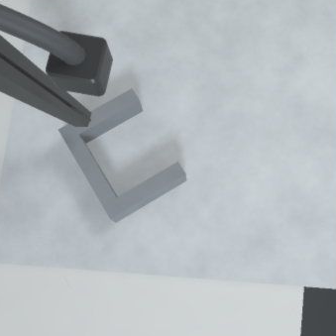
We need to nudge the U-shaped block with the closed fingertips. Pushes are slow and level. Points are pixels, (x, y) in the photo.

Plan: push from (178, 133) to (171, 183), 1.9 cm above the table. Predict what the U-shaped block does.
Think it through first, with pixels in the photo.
In the photo, it goes mostly down.
The center of mass is at (114, 161).
The push's line passes right of the center of mass.
Pushing down, right of the center of mass, turns it clockwise.
Answer: It slides, and turns clockwise by about 15° (seen from above).
